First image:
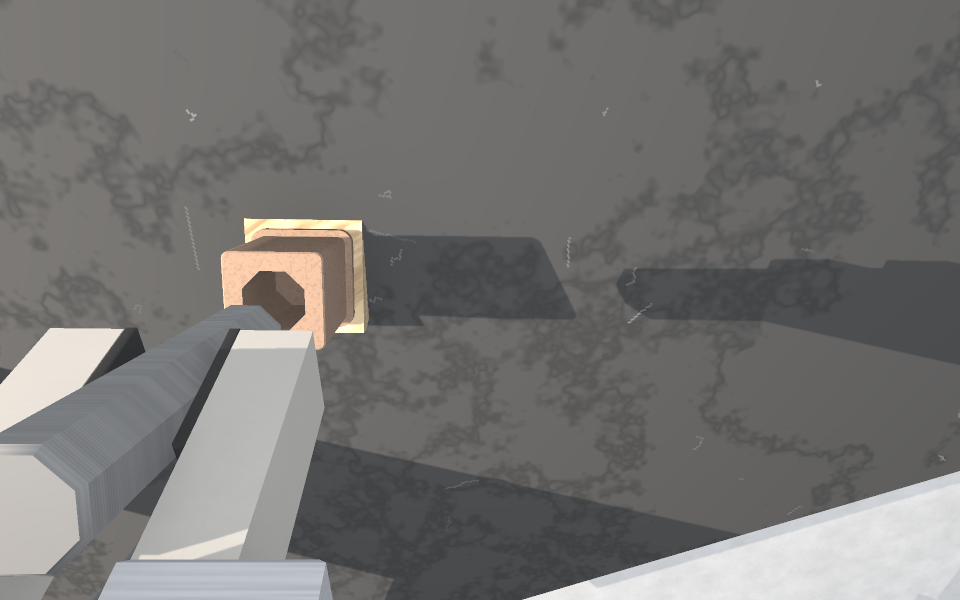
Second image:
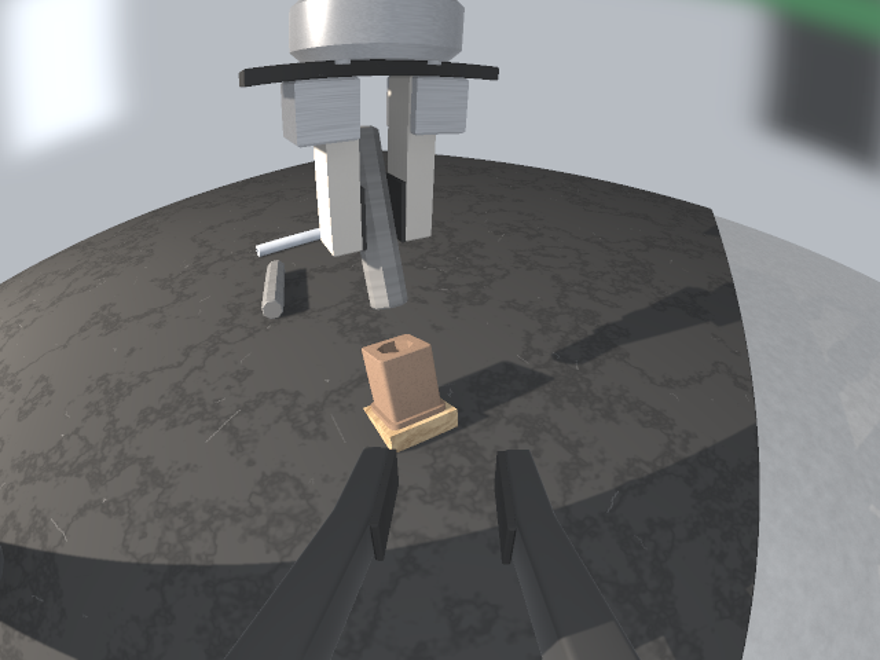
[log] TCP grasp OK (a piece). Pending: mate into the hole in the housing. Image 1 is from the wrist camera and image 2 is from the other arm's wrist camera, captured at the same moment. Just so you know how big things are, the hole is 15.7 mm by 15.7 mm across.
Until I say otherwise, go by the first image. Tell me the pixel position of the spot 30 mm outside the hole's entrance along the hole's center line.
(231, 334)
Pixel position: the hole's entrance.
(273, 301)
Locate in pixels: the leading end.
(248, 337)
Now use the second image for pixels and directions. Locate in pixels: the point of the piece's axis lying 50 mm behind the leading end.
(369, 191)
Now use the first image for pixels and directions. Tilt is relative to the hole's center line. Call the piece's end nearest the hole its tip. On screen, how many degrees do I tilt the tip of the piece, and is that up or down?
2°, up
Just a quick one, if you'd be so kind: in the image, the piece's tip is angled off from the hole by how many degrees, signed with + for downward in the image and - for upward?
+2°
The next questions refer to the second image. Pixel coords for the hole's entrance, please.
(394, 346)
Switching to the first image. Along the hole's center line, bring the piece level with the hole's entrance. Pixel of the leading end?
(274, 315)
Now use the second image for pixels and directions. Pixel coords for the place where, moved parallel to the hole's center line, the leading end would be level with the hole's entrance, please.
(398, 348)
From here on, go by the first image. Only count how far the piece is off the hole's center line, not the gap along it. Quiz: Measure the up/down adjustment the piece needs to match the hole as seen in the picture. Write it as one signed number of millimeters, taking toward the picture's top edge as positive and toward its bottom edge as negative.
+3.6 mm
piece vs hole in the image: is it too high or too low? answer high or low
low
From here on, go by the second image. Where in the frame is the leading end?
(389, 305)
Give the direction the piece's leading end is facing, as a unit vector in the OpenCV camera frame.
[0.16, 0.95, 0.26]
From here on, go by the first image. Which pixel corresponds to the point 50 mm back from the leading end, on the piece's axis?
(138, 420)
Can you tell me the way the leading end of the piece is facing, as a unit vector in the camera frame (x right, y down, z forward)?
[-0.03, -0.17, 0.99]
